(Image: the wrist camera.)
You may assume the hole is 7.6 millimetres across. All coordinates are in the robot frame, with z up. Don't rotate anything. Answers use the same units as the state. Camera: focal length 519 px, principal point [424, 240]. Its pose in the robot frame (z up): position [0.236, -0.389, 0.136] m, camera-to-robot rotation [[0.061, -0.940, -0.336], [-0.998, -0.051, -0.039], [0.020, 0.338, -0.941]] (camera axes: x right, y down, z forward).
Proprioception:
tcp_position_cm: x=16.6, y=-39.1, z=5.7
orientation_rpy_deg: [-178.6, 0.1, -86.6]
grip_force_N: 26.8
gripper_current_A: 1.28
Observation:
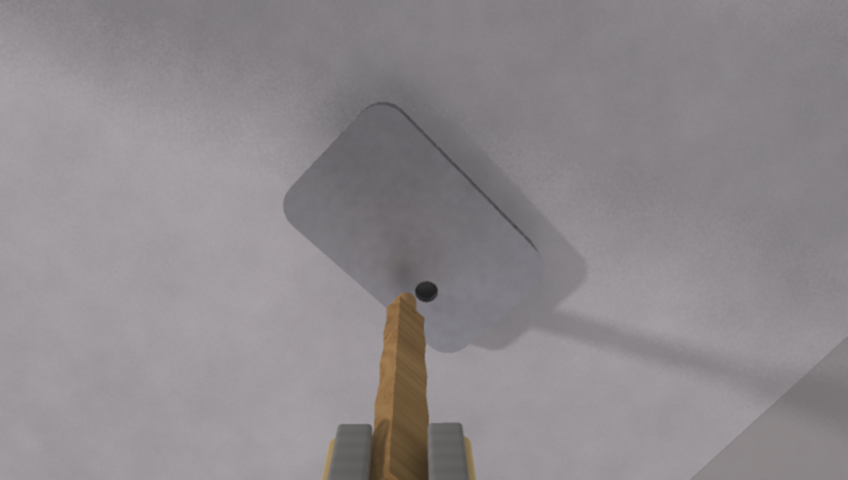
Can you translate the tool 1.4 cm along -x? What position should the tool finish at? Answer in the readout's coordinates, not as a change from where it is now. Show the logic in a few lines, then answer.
Now at x=16.6, y=-39.1, z=5.7
Move by x=-1.4, y=0.0, z=0.0
x: 16.6 - 1.4 = 15.2
y: -39.1 + 0.0 = -39.1
z: 5.7 + 0.0 = 5.7
So: x=15.2, y=-39.1, z=5.7
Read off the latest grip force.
26.8 N
